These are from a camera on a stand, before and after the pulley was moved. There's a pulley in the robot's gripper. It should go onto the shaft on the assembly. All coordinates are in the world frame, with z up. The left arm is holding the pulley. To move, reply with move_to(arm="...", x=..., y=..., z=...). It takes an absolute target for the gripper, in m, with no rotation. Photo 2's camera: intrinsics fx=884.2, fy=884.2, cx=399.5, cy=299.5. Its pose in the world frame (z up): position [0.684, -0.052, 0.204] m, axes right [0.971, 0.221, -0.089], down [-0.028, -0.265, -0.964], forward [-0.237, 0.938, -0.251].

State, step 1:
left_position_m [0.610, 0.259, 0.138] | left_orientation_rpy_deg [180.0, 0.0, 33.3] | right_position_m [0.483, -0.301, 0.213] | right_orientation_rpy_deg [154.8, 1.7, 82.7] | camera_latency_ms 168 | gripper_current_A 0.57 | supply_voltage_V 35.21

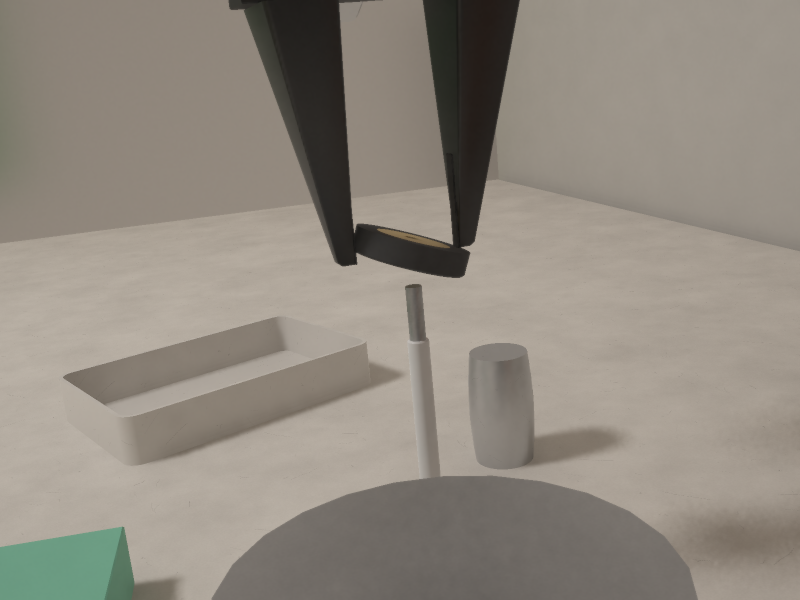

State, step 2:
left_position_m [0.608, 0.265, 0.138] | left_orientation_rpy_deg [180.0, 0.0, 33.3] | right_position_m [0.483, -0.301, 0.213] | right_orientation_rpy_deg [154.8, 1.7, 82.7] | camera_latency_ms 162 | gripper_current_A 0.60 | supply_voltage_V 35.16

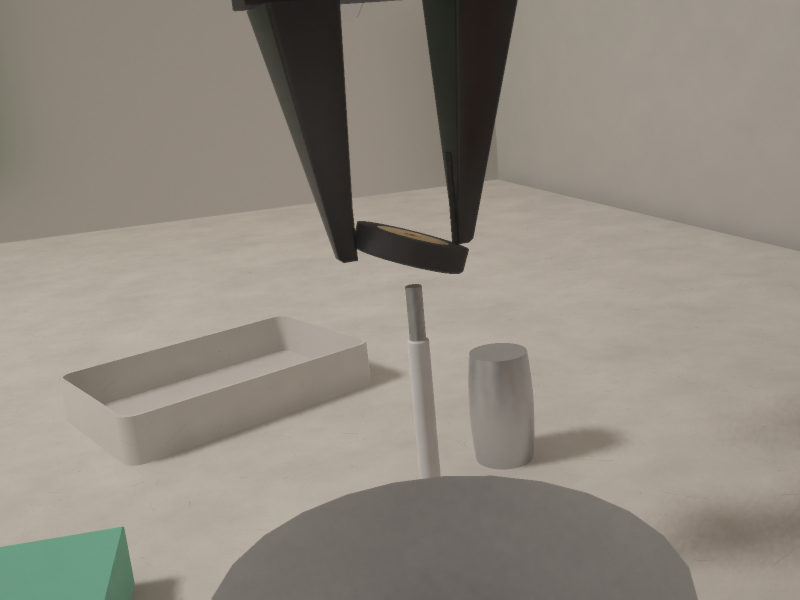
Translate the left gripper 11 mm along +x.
move_to(arm="left", x=0.619, y=0.265, z=0.138)
